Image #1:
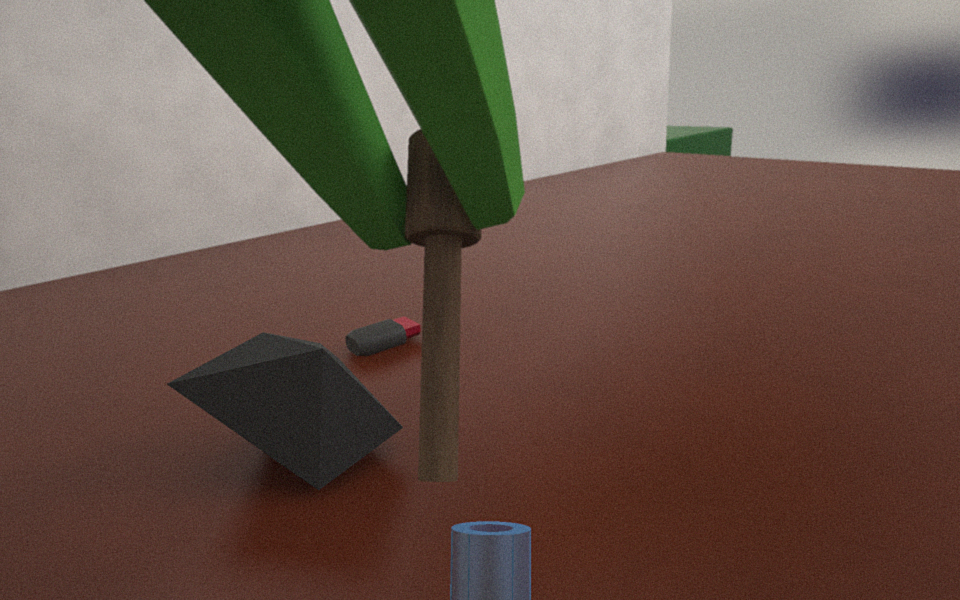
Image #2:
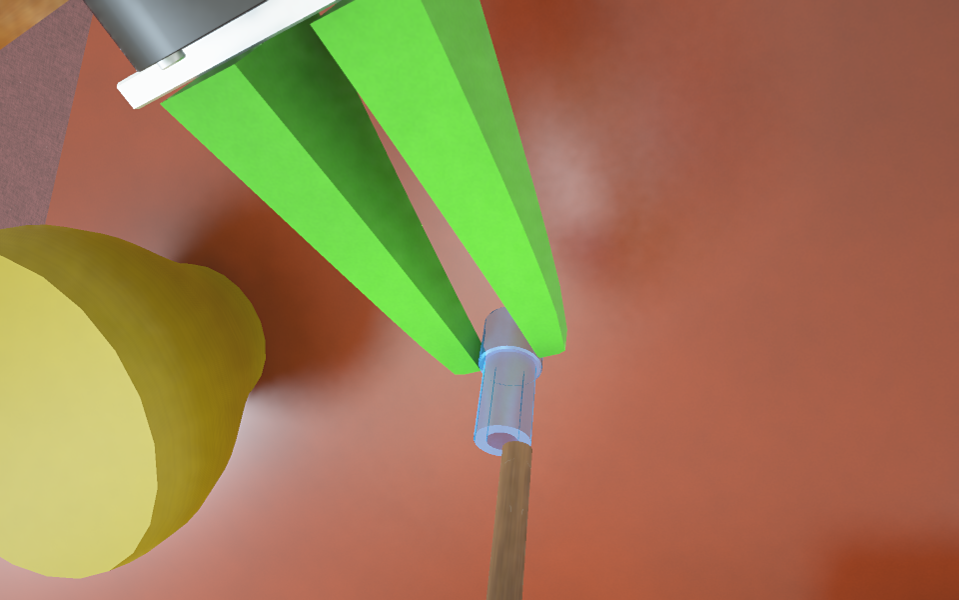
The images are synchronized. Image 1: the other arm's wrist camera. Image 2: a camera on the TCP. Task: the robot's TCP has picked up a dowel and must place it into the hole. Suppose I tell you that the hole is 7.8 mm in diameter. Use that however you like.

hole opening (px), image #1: (491, 527)
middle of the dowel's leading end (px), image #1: (437, 480)
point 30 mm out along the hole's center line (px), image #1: (492, 355)
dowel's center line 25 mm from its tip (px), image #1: (441, 327)
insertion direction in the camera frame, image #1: [-0.01, 0.98, -0.18]
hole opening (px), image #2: (502, 441)
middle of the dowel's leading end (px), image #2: (517, 449)
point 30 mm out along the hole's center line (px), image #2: (488, 567)
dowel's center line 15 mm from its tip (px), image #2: (511, 515)
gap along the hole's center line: 8.8 mm
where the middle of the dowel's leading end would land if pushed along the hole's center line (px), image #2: (520, 414)
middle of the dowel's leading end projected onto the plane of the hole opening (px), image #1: (436, 536)
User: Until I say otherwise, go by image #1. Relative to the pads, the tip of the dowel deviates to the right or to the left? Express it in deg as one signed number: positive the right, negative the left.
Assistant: -4
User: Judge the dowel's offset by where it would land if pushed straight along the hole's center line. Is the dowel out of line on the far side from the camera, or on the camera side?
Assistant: On the camera side, 8.5 mm.
